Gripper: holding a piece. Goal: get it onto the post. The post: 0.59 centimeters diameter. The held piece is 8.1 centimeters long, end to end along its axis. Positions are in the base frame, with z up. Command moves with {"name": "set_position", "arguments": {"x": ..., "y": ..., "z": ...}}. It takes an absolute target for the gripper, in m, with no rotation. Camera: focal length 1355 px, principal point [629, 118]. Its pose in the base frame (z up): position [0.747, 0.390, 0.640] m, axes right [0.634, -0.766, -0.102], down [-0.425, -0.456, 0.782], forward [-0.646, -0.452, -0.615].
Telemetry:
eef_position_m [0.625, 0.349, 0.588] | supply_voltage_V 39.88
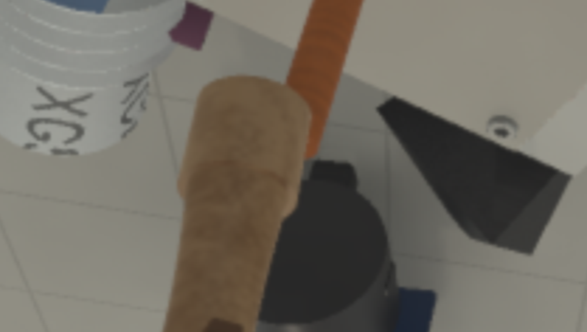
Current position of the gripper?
[0.625, 0.349, 0.588]
